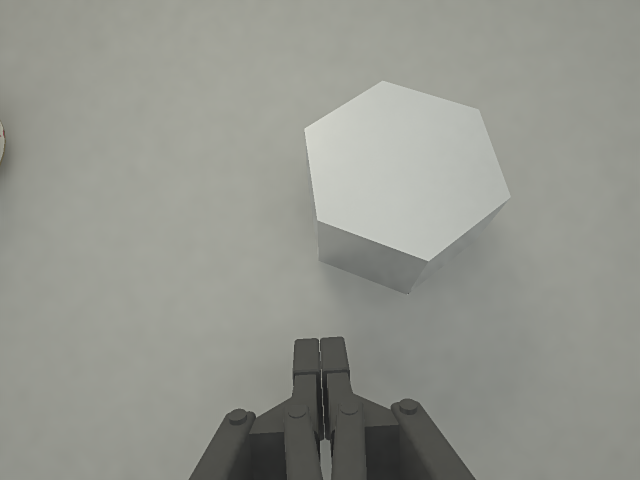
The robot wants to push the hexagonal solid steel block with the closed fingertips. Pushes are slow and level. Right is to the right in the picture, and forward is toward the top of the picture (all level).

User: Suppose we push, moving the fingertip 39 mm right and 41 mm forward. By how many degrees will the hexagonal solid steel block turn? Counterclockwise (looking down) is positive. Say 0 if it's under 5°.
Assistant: 22

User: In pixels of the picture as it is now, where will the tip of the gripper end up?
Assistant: (419, 263)
